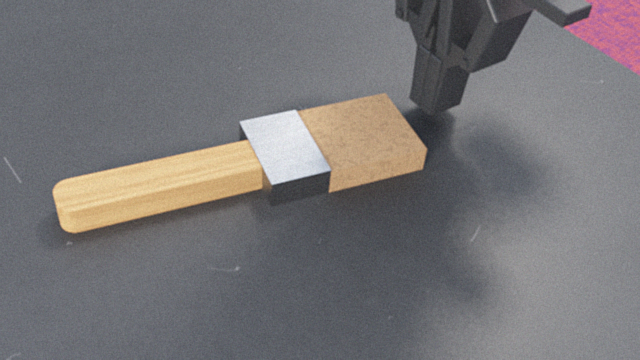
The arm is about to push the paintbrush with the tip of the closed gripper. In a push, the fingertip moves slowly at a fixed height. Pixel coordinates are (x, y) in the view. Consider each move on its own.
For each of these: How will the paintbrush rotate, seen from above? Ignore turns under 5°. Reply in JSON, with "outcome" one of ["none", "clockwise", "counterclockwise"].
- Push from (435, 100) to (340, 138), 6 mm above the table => {"outcome": "none"}
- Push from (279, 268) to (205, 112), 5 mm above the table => {"outcome": "clockwise"}
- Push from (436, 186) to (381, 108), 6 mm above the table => {"outcome": "counterclockwise"}
